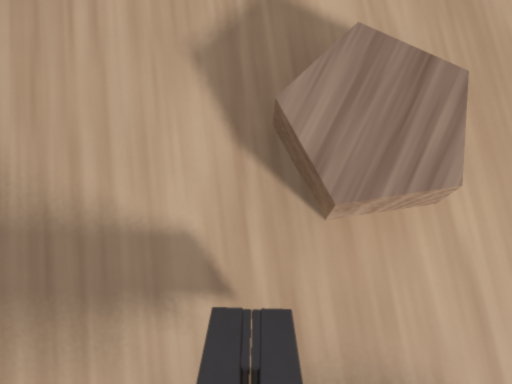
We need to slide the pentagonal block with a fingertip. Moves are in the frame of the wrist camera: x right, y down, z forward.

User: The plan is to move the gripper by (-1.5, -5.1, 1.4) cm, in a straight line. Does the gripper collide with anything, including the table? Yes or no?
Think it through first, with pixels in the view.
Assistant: Path of the gripper's tip: (251, 324) to (200, 137)
Height above the table: 1.5 cm to 1.5 cm
Nothing is in the way.
Answer: No

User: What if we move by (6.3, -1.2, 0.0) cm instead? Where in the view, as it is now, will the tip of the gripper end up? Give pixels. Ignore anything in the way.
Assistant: (490, 278)
